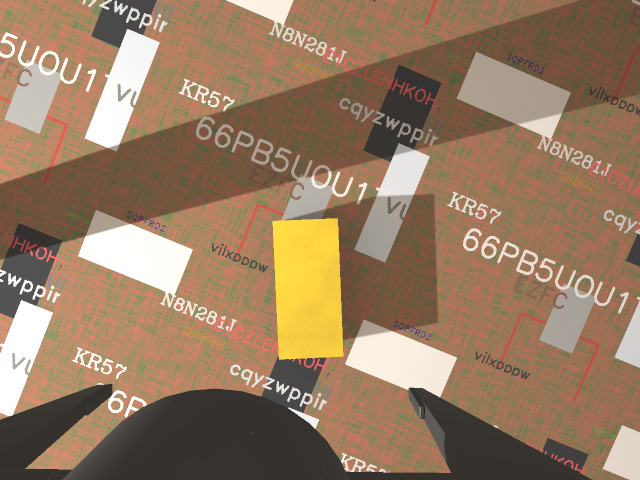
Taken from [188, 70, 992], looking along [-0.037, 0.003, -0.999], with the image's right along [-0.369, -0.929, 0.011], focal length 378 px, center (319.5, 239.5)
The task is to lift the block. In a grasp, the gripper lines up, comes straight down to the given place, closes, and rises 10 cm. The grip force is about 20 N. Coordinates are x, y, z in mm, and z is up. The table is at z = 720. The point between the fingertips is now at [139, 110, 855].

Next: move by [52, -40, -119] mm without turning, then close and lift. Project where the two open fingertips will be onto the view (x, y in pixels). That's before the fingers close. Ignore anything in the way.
[232, 221] and [392, 223]

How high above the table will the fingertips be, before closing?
17 mm

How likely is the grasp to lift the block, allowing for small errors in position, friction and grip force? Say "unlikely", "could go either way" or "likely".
could go either way
